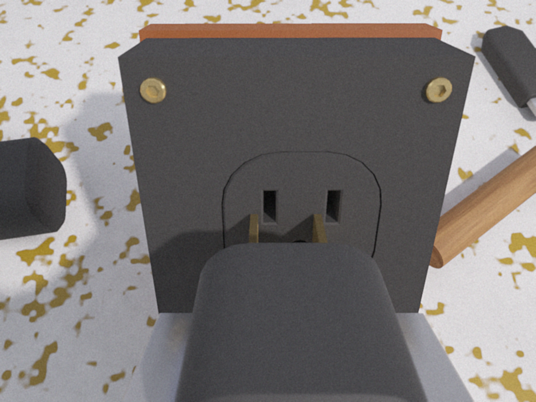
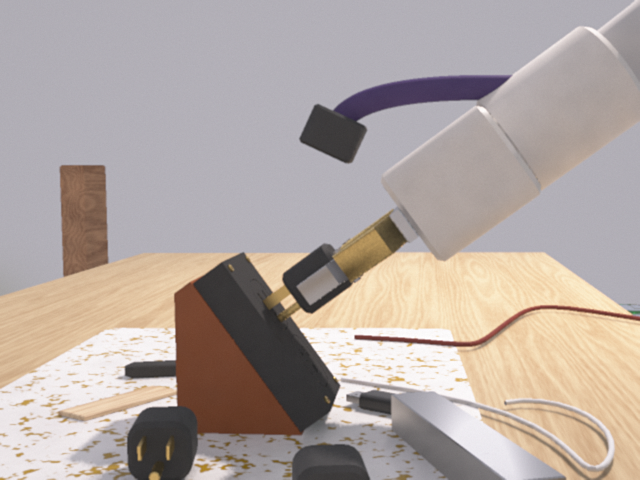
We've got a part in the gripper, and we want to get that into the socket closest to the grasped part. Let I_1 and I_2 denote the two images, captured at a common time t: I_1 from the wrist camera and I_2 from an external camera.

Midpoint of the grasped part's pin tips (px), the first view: (284, 247)
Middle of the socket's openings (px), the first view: (300, 229)
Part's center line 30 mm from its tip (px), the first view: (292, 363)
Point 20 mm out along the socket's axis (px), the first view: (309, 294)
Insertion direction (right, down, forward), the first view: [0.00, -0.48, 0.88]
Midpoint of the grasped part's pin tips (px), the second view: (272, 311)
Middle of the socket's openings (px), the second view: (269, 304)
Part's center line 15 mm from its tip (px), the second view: (293, 296)
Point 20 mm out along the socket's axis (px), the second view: (296, 284)
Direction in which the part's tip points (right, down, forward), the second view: [-0.80, 0.58, 0.14]
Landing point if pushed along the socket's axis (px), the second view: (272, 311)
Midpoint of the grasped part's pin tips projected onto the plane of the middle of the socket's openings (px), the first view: (284, 246)
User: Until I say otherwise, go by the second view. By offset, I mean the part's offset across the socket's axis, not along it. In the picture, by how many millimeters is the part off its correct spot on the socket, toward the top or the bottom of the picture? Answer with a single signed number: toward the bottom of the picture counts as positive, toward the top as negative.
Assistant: +4.4 mm
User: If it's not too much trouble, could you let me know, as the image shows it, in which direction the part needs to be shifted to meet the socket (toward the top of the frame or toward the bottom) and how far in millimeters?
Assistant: Toward the top of the frame, 4.4 mm
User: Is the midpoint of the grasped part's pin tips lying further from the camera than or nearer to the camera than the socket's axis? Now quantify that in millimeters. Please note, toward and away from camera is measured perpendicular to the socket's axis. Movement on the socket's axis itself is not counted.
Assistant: Nearer, 3.0 mm
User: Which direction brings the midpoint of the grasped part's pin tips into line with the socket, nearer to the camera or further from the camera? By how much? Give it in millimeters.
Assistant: Further, 3.0 mm
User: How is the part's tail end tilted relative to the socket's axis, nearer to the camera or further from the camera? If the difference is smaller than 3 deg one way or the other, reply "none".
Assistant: none
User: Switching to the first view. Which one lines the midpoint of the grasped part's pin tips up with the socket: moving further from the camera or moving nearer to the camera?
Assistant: Nearer
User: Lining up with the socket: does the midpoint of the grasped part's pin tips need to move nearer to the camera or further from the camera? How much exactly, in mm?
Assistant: Nearer, 4.0 mm
